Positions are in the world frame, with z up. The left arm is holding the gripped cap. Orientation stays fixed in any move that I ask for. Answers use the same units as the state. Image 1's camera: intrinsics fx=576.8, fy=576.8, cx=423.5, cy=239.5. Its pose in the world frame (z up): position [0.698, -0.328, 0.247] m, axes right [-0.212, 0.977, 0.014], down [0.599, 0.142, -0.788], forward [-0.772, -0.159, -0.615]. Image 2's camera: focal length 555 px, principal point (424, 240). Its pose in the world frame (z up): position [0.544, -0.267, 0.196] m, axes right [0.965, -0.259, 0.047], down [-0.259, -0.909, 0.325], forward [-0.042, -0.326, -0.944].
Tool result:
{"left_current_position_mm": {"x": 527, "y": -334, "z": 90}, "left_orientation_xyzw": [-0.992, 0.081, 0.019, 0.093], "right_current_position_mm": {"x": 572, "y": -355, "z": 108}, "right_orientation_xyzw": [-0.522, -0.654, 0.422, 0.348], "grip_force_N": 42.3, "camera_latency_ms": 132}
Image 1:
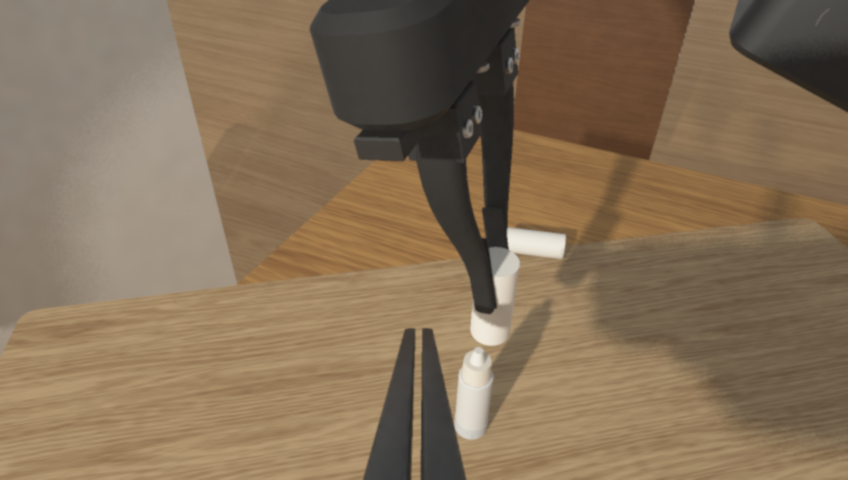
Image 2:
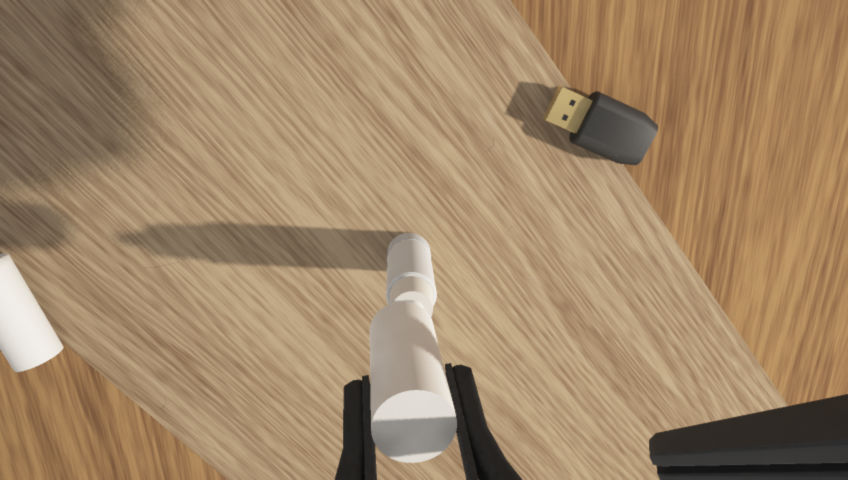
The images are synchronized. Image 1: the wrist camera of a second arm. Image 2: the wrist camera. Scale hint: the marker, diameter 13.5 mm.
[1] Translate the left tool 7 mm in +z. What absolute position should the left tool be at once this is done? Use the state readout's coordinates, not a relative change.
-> {"x": 527, "y": -334, "z": 97}
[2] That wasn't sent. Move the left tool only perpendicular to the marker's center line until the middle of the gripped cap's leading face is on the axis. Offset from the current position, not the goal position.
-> {"x": 2, "y": -4, "z": 0}
